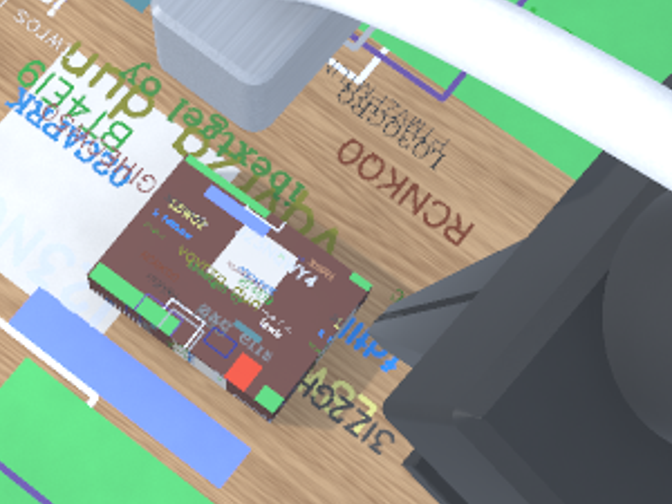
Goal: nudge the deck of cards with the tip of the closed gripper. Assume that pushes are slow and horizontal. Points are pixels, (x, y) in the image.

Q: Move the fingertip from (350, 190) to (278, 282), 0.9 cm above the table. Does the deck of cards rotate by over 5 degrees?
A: Yes.
